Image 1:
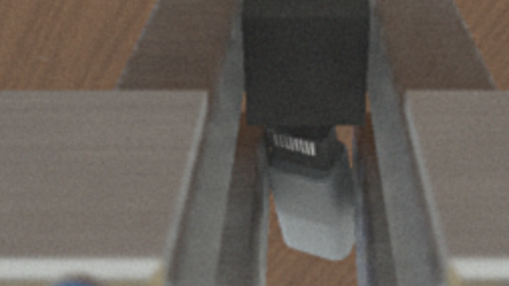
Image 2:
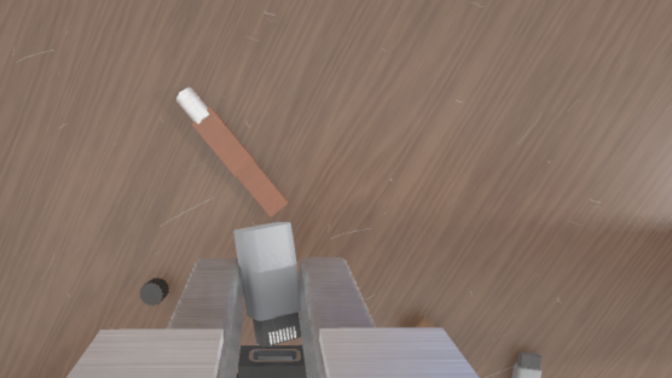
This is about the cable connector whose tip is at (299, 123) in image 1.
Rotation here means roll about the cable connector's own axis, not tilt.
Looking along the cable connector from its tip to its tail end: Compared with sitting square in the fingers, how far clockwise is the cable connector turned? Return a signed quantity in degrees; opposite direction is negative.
25
